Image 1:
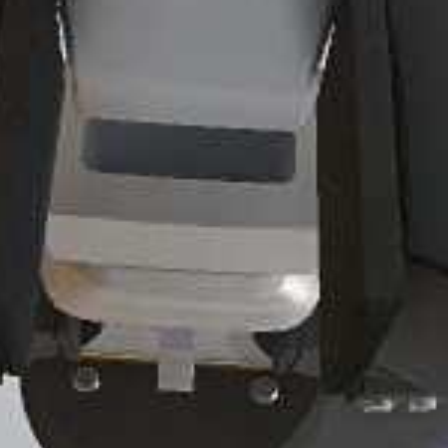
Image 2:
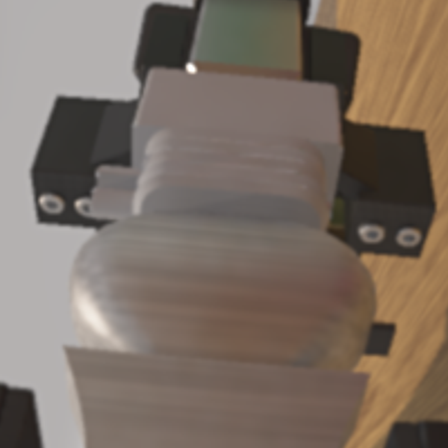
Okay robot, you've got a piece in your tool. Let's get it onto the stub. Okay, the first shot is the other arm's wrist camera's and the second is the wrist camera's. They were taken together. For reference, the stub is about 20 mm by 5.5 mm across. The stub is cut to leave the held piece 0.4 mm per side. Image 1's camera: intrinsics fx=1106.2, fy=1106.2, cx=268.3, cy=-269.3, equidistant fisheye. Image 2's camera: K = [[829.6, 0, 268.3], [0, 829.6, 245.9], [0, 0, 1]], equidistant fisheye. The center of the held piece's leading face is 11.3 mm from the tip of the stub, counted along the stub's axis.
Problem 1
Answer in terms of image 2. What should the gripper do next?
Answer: It's lined up and straight, so guide it straight on.
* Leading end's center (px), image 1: (189, 149)
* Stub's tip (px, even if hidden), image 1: (190, 102)
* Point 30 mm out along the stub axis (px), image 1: (184, 204)
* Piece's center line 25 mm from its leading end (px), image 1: (184, 222)
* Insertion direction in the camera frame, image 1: [0.08, -0.67, -0.74]
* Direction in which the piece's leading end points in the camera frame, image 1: [0.08, -0.67, -0.74]
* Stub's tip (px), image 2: (244, 82)
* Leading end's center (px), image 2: (239, 116)
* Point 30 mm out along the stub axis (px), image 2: (234, 181)
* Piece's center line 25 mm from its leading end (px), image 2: (230, 208)
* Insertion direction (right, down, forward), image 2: [0.02, -0.64, 0.77]
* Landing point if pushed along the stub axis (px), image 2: (242, 83)
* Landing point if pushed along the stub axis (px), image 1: (192, 105)
